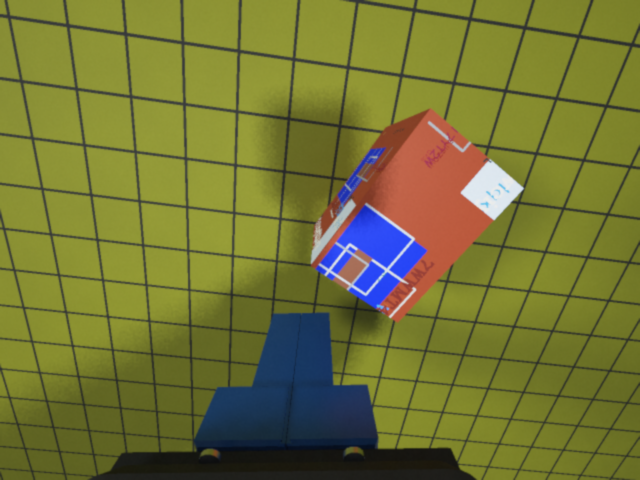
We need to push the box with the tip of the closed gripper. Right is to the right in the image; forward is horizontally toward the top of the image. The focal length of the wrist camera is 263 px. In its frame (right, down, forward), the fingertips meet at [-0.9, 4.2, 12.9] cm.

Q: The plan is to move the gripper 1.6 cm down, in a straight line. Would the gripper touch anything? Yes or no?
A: No

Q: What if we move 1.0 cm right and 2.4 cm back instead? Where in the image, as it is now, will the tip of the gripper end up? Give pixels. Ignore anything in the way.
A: [322, 365]
